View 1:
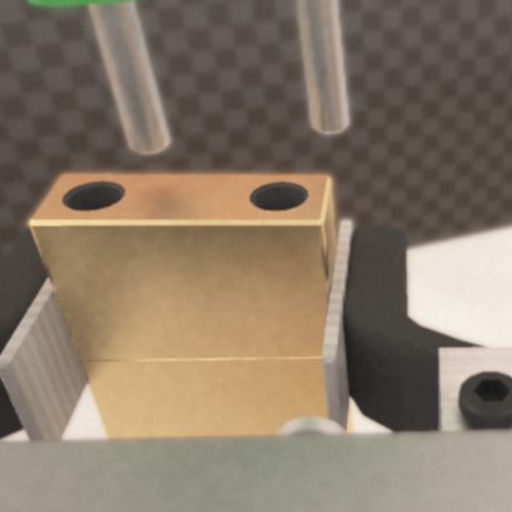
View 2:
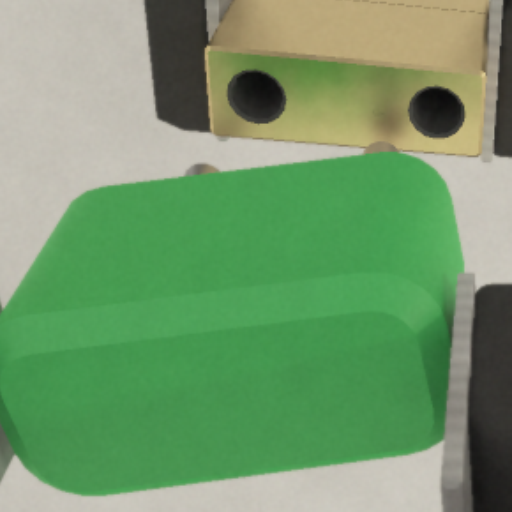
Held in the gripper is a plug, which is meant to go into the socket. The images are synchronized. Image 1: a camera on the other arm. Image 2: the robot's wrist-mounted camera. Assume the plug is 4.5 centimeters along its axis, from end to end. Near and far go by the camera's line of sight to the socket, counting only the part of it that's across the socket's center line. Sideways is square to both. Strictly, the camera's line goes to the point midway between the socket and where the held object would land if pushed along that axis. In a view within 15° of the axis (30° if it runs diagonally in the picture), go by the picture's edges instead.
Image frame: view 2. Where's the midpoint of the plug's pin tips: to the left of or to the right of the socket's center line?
Left
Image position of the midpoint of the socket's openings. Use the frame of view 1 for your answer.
(187, 195)
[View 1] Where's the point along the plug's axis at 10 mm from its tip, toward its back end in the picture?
(226, 47)
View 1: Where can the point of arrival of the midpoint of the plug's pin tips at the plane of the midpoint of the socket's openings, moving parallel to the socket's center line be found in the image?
(248, 167)
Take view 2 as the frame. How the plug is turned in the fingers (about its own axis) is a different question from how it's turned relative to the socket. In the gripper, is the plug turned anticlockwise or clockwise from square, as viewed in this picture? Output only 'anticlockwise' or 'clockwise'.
anticlockwise
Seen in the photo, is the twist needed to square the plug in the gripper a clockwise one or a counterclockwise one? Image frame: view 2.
It's a clockwise twist.
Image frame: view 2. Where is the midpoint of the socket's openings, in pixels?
(347, 104)
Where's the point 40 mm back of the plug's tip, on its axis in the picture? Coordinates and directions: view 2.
(233, 372)
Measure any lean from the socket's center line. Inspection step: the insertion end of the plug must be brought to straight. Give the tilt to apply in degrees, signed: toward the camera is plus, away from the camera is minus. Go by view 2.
2.2°
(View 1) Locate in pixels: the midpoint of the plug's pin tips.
(243, 136)
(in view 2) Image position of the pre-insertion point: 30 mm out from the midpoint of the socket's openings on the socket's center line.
(311, 241)
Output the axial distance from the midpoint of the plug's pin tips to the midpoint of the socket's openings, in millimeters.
3.8 mm
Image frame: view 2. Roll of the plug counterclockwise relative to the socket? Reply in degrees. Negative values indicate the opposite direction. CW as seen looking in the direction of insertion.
12.2
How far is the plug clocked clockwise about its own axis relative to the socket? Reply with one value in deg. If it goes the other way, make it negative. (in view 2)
-12.2
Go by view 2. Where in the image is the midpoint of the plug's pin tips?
(294, 169)
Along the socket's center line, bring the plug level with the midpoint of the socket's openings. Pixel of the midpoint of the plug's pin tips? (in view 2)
(299, 154)
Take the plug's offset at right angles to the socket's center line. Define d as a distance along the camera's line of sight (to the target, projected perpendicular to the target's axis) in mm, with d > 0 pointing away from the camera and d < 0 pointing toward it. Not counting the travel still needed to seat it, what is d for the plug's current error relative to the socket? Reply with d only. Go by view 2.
7.4
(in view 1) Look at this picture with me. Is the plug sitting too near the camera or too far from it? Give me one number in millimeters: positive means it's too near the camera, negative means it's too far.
-4.6 mm
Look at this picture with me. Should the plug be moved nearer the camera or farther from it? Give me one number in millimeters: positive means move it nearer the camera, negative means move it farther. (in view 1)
+4.6 mm
